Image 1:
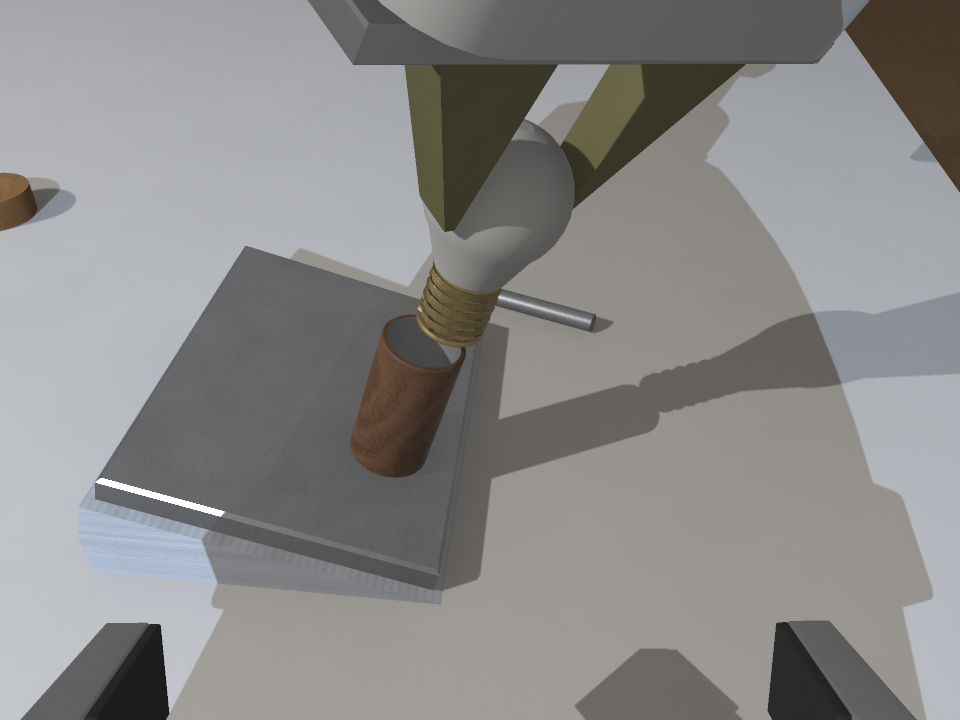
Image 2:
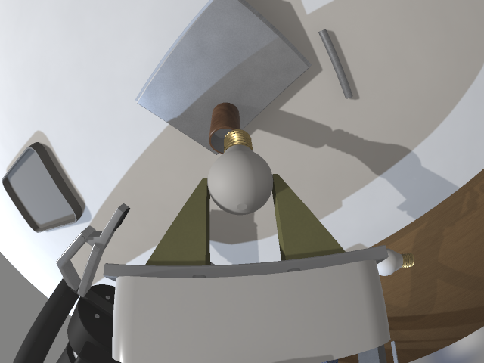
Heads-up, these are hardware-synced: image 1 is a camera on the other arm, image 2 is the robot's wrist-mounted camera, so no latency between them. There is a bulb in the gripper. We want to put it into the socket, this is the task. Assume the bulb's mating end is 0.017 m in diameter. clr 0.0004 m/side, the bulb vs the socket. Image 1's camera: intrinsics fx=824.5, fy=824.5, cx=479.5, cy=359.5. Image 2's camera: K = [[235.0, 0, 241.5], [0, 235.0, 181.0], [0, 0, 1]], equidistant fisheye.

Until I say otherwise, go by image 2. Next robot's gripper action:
Shift the bulb 8 mm to the left and 1 mm away from the viewer. Then slide it straight in.
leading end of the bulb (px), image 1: (449, 325)
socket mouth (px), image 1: (424, 341)
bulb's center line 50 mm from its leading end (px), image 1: (519, 136)
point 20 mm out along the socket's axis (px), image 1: (447, 272)
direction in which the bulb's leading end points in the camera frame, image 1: [-0.30, 0.73, 0.62]
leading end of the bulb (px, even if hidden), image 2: (237, 140)
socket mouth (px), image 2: (225, 141)
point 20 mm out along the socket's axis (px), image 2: (224, 160)
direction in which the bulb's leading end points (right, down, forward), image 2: [-0.05, -0.69, 0.72]
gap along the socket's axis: 2 mm
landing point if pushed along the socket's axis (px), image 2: (237, 138)
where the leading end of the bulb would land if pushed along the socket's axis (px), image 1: (446, 331)
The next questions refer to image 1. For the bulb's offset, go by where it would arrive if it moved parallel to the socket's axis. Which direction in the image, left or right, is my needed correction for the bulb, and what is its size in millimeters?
Left, 4 mm
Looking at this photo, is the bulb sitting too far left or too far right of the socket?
It's sitting too far right.
